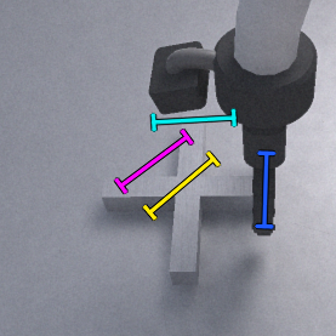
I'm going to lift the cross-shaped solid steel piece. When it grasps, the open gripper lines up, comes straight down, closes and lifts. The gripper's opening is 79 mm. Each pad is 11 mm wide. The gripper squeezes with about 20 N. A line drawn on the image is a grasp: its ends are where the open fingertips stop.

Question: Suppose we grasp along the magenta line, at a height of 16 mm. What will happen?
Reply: A finger hits the cross-shaped solid steel piece on the way in.
